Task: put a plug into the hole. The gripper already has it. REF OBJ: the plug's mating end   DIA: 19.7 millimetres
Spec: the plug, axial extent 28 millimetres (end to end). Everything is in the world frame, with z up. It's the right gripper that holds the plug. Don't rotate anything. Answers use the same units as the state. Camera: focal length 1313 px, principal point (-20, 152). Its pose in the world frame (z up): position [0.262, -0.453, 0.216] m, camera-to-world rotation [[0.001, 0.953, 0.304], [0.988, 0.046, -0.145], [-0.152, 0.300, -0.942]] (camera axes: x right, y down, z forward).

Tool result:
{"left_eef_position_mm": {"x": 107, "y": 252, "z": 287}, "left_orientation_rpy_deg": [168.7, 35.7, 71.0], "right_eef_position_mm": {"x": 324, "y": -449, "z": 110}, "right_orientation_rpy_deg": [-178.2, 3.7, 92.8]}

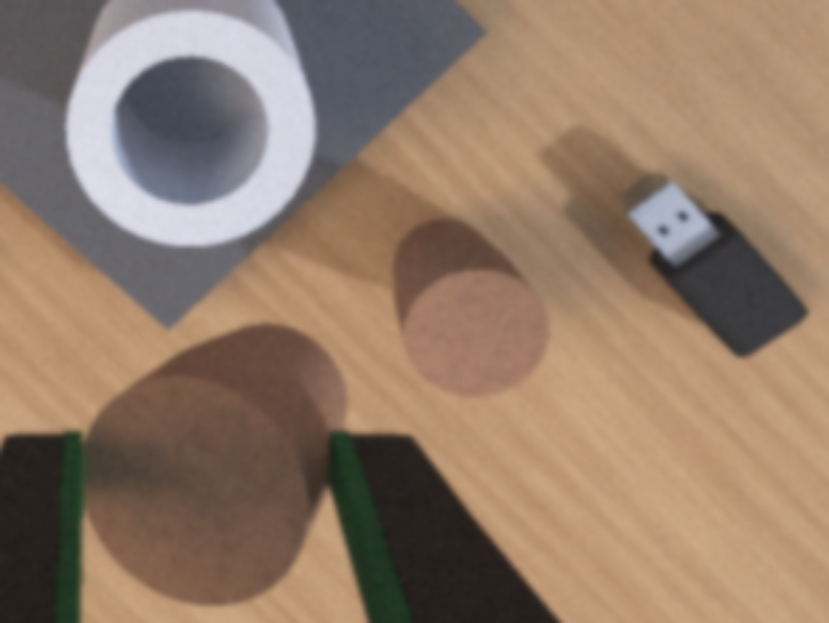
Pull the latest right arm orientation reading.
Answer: [-178.2, 3.7, 92.8]

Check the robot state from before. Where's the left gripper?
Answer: {"x": 107, "y": 252, "z": 287}

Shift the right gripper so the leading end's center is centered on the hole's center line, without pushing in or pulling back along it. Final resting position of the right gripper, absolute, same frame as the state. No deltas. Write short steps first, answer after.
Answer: Now at {"x": 324, "y": -449, "z": 110}
Move by {"x": -18, "y": -10, "z": 0}
x: 324 - 18 = 306
y: -449 - 10 = -459
z: 110 + 0 = 110
Answer: {"x": 306, "y": -459, "z": 110}

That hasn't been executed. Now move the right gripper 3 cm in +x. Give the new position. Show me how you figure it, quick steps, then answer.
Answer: Now at {"x": 324, "y": -449, "z": 110}
Move by {"x": 30, "y": 0, "z": 0}
x: 324 + 30 = 354
y: -449 + 0 = -449
z: 110 + 0 = 110
Answer: {"x": 354, "y": -449, "z": 110}
